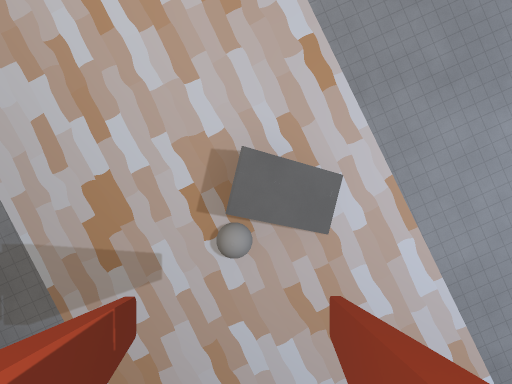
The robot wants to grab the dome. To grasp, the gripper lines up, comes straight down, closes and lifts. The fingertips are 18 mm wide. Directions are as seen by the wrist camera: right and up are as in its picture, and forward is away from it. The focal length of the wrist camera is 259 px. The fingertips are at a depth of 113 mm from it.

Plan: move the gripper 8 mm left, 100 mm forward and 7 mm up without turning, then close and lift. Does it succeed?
No.

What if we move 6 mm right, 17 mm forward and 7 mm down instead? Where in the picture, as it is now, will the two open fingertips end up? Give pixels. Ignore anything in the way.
[164, 312] and [331, 311]

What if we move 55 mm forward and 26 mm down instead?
[175, 315] and [305, 314]

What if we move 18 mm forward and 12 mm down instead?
[153, 323] and [319, 322]

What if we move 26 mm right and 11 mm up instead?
[196, 291] and [389, 290]

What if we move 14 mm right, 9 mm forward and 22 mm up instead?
[175, 259] and [353, 258]

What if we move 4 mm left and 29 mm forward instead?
[153, 290] and [306, 289]
